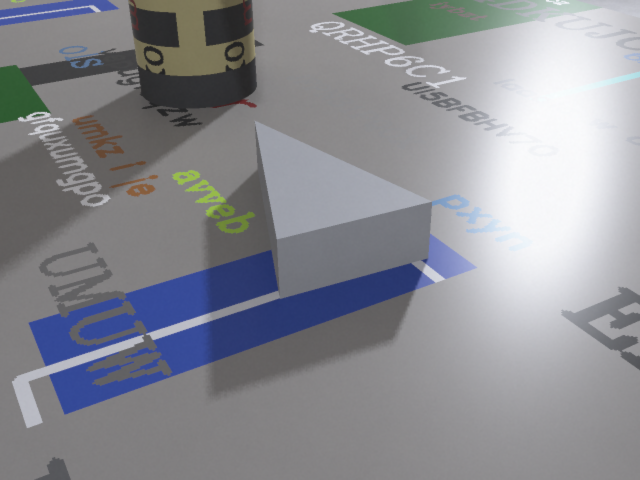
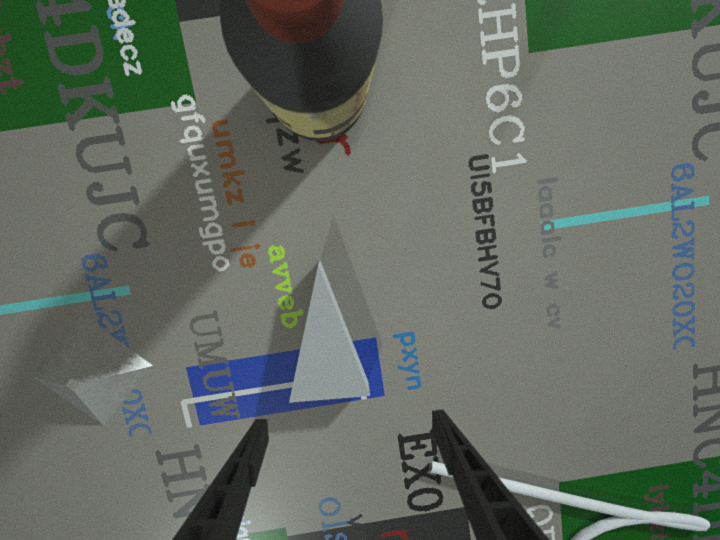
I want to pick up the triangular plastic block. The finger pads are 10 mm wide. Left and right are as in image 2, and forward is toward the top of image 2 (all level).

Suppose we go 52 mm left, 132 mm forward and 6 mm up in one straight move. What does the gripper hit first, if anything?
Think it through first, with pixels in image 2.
Path of the gripper's tip: (350, 425) to (197, 88)
Height above the table: 88 mm to 94 mm
After 130 mm, a finger hits the bottle at (311, 103).
Answer: The bottle
